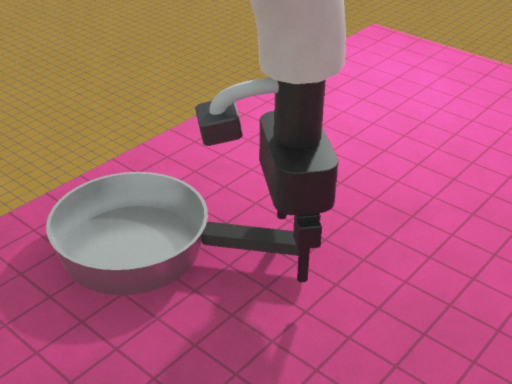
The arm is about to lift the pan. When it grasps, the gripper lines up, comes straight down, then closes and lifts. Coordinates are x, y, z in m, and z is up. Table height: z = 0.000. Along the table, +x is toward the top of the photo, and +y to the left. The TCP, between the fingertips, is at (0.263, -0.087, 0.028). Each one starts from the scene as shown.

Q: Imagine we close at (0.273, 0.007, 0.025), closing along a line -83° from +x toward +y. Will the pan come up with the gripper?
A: No

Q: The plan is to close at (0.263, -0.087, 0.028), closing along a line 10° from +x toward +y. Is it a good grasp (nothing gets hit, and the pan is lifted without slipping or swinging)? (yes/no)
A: no
